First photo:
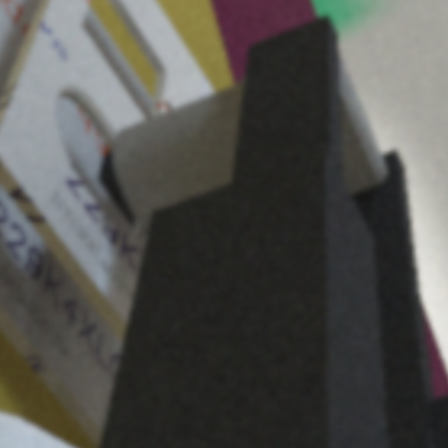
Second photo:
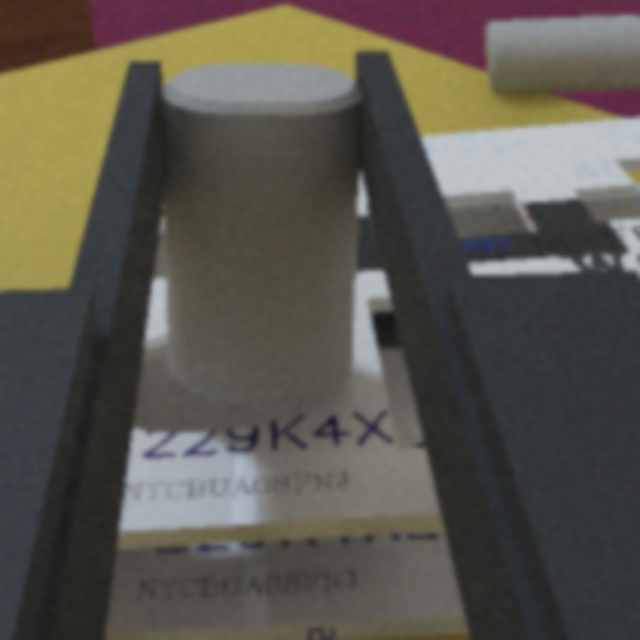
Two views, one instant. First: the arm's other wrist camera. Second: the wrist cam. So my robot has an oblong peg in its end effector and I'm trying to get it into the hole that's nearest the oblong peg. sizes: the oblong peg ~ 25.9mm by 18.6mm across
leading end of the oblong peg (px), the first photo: (141, 196)
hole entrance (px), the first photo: (104, 161)
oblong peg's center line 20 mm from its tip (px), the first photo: (244, 157)
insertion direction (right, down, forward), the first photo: [-0.88, 0.44, 0.19]
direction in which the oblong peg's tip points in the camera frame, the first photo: [-0.92, 0.37, 0.13]
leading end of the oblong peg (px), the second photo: (259, 366)
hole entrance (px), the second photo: (208, 376)
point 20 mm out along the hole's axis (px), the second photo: (192, 254)
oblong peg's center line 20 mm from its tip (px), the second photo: (260, 237)
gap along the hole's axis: 3 mm
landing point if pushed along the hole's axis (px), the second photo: (261, 387)
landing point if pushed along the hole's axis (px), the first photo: (124, 204)
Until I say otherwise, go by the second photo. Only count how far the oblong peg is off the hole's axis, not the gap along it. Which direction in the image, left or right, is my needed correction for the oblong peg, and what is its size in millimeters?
Left, 7 mm
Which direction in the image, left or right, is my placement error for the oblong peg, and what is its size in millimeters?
Right, 7 mm
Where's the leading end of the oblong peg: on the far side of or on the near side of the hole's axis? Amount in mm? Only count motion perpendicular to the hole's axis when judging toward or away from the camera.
4 mm to the near side
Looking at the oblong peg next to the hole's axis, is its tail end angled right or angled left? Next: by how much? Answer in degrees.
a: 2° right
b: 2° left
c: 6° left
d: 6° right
d
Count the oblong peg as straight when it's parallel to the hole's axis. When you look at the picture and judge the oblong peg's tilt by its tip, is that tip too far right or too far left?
The tip is too far left.
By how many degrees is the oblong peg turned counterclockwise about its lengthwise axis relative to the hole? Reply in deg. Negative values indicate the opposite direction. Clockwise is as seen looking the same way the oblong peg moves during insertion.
0
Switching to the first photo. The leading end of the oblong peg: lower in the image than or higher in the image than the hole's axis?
lower
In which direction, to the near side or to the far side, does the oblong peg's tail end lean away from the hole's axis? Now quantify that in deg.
4° to the far side
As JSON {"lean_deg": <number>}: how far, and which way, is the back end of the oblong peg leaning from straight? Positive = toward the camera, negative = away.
{"lean_deg": -4}
